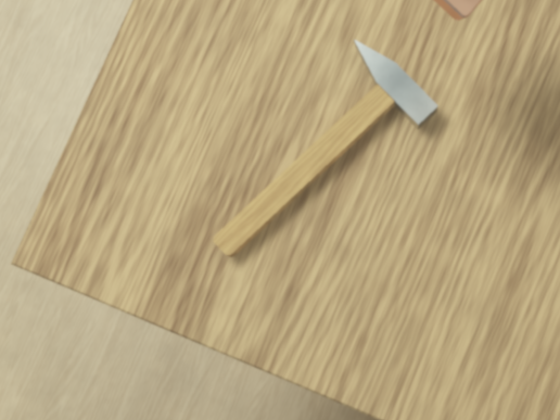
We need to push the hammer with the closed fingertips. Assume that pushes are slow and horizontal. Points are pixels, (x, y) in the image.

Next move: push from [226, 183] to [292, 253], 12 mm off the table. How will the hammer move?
It slides, and turns counterclockwise by about 20° (seen from above).
